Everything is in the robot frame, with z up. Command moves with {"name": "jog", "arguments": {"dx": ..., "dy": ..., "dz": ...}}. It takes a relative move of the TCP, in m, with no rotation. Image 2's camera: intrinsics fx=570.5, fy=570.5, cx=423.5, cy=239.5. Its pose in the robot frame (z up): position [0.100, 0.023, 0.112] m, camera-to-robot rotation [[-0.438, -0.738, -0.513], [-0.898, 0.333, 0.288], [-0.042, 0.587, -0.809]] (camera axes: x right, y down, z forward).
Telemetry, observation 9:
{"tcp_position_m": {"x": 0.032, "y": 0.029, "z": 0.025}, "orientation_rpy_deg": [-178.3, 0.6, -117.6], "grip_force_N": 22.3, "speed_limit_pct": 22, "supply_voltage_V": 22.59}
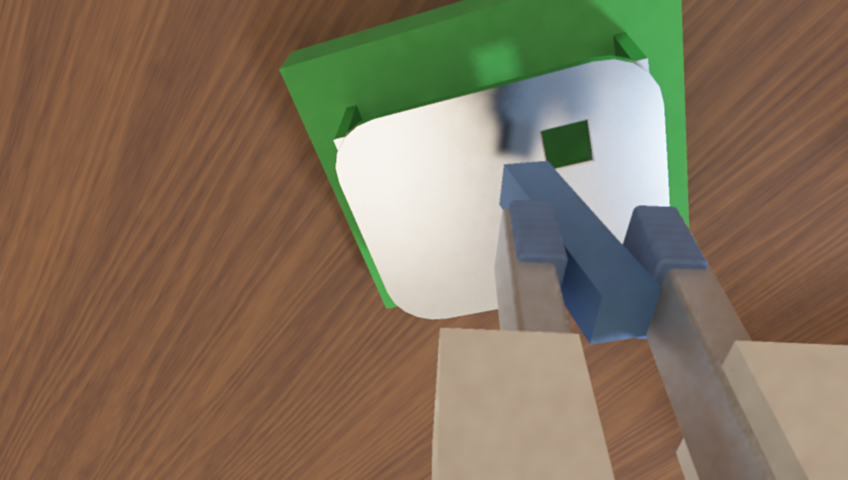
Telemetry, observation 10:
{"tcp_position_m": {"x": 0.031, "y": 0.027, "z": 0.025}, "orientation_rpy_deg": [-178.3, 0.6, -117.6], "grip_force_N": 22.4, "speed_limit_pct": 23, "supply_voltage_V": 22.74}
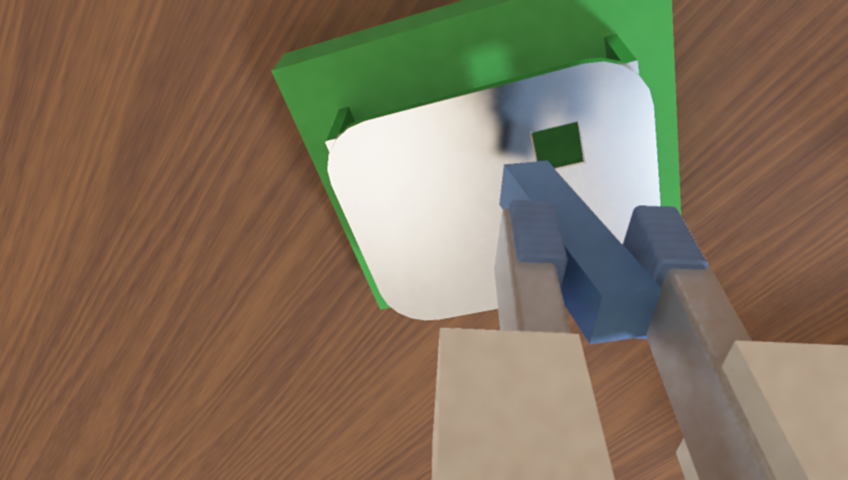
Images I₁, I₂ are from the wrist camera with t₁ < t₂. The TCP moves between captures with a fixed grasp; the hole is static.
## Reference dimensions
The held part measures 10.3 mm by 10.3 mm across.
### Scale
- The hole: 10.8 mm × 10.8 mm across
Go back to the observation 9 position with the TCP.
{"name": "jog", "arguments": {"dx": 0.001, "dy": 0.002, "dz": 0.000}}
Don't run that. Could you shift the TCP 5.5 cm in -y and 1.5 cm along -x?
{"name": "jog", "arguments": {"dx": -0.015, "dy": -0.055, "dz": 0.000}}
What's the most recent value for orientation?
[-178.3, 0.6, -117.6]
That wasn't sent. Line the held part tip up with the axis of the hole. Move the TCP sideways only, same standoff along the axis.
{"name": "jog", "arguments": {"dx": -0.001, "dy": -0.010, "dz": 0.000}}
